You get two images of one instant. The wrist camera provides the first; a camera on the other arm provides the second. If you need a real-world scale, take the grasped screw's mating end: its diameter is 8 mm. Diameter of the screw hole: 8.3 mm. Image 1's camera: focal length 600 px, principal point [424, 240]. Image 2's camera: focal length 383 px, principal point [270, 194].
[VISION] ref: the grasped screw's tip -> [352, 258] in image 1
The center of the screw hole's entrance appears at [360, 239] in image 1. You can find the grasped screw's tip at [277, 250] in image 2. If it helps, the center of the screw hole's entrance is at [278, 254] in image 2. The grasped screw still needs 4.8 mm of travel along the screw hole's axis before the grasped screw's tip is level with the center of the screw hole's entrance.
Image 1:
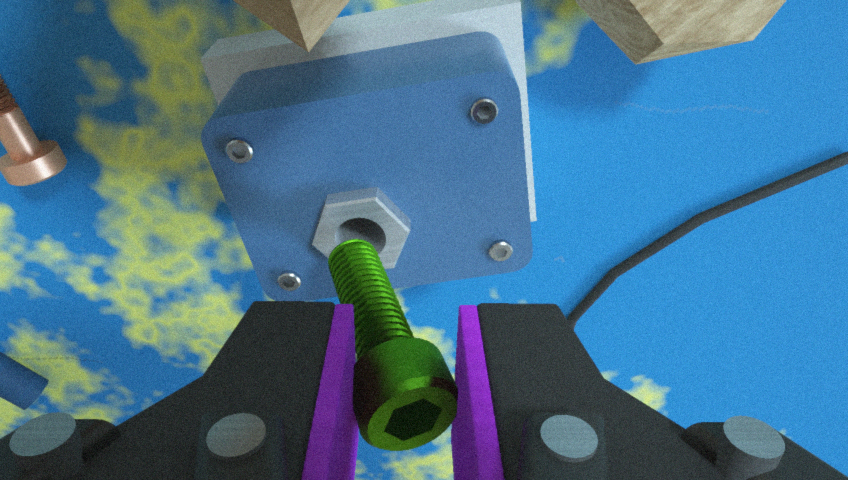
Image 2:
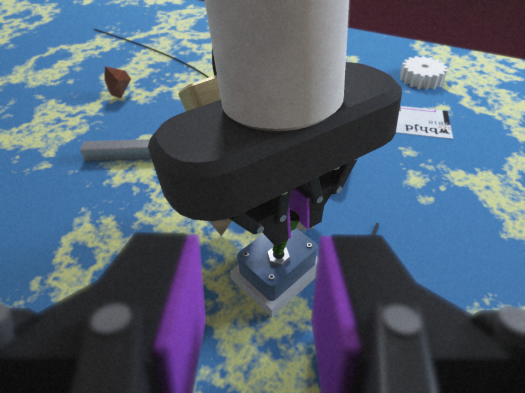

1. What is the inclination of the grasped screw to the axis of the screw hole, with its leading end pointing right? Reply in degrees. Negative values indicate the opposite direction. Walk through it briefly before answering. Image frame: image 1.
Leading end at [352, 258]
30 mm back along its center line: [408, 406]
If it were straight, that would be at [330, 414]
The difference has a component of 76.6 px right
At about 8.61 px/mm, that's 76.6 / 8.61 = 8.9 mm
Its back end leans asin(8.9 / 30) = 17° that way, so its leading end points left
Answer: -17
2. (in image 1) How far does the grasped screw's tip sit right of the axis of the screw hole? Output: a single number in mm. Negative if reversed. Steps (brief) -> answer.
Leading end at [352, 258], screw hole at [360, 239]
Gap along the axis ≈ 4.8 mm
Pushed straight in, it lands at [354, 240]
Its miss has a component of 5.5 px left
Scale that way ≈ 6.2 px/mm
Offset = 5.5 / 6.2 = 0.9 mm
Answer: -0.9
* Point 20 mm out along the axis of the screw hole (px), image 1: [349, 323]
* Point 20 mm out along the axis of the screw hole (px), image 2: [278, 235]
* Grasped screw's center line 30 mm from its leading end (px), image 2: [289, 217]
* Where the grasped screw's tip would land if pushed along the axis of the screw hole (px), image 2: [277, 255]
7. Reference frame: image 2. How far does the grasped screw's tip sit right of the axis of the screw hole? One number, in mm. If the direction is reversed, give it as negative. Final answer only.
-0.6
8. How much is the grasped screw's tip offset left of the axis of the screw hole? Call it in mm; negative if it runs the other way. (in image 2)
+0.6
